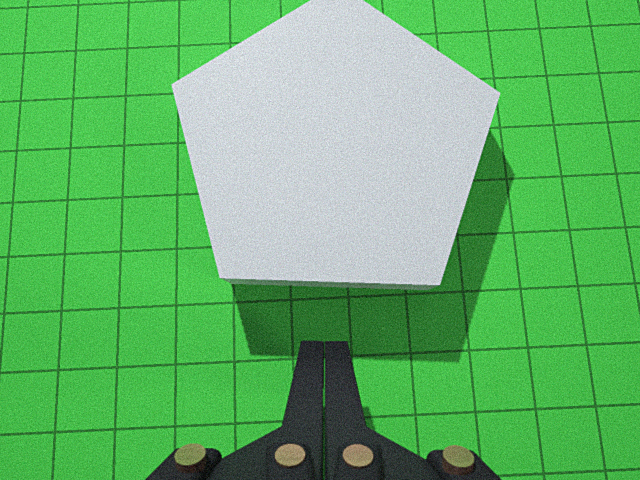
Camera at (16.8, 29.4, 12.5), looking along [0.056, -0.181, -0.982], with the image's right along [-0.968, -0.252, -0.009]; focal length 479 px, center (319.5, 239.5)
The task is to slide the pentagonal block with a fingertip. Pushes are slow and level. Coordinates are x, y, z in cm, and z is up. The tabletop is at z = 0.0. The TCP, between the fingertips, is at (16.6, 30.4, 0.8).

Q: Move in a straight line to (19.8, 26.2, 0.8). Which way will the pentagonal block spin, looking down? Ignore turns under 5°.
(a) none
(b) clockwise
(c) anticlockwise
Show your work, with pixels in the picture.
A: The push goes from (324, 373) to (243, 176).
In the picture, it goes mostly up.
The center of mass is at (333, 149).
The push's line passes left of the center of mass.
Pushing up, left of the center of mass, turns it clockwise.
Answer: b
